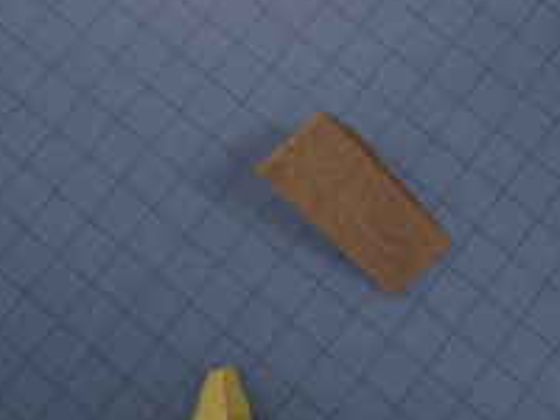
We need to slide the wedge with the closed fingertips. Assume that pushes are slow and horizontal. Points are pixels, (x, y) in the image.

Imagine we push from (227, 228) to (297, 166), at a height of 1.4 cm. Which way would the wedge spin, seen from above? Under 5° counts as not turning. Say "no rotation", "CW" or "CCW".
CW
